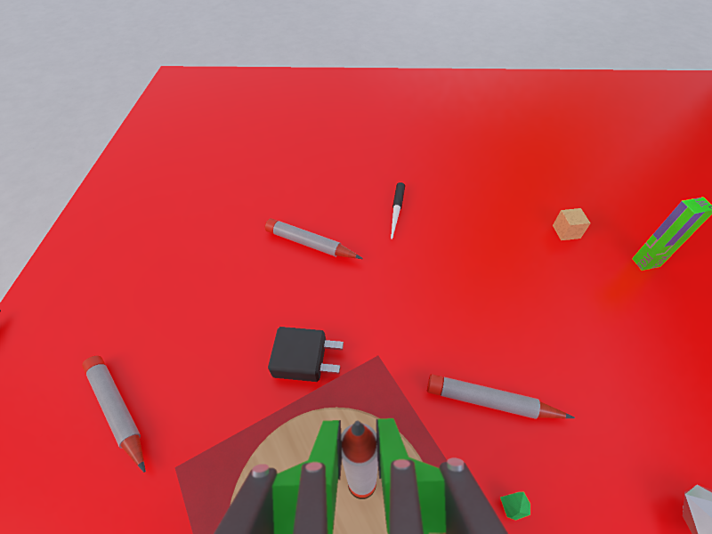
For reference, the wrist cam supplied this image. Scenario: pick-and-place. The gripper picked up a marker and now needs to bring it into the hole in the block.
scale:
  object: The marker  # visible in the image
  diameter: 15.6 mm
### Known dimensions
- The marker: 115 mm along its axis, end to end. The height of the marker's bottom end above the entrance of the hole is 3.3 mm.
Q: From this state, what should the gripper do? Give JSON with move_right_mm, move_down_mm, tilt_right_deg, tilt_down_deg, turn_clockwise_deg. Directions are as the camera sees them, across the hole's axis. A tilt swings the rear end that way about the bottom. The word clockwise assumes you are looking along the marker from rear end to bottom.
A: {"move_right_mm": -0.1, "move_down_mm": 0.1, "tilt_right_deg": 0, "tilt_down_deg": 0, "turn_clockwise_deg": 0}
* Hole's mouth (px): [362, 483]
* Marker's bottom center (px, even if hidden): [362, 481]
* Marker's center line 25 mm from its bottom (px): [361, 473]
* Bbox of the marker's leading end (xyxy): [350, 468, 374, 495]
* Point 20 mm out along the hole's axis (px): [361, 476]
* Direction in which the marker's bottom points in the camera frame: [0.03, 0.59, 0.80]
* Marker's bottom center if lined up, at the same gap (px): [362, 482]
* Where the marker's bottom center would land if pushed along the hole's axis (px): [362, 482]
